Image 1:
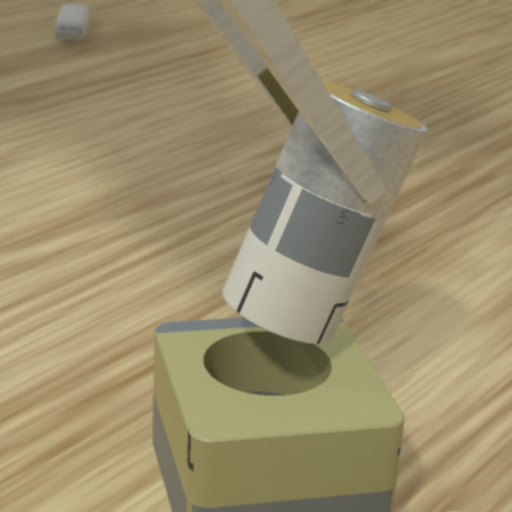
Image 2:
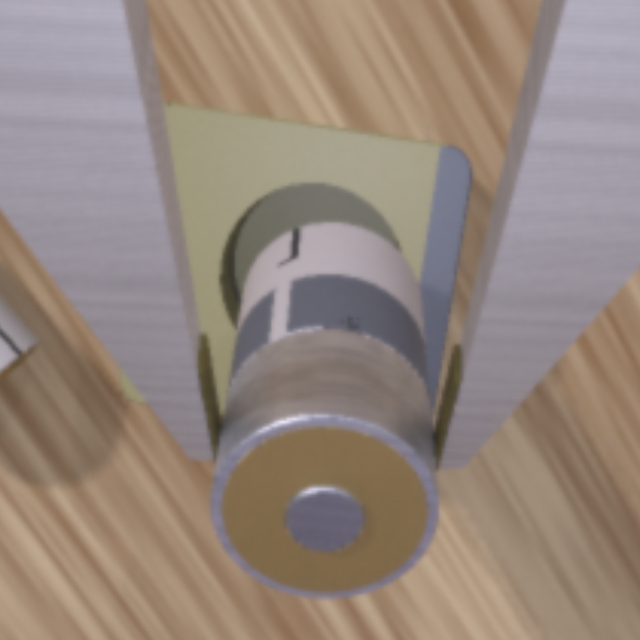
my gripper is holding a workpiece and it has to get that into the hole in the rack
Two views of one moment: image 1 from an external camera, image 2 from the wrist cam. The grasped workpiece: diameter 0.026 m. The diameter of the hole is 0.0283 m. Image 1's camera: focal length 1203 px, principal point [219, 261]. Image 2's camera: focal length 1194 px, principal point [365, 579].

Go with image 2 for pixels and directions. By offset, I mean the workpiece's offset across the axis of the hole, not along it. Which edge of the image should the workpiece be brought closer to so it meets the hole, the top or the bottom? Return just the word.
top
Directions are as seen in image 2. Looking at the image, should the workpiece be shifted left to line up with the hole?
Yes
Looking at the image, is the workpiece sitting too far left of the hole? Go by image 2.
No
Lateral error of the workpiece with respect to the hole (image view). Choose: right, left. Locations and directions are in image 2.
Right
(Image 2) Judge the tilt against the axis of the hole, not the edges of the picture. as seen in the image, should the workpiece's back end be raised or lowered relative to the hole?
it should be raised.
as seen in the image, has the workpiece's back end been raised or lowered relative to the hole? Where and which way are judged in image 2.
it's been lowered.
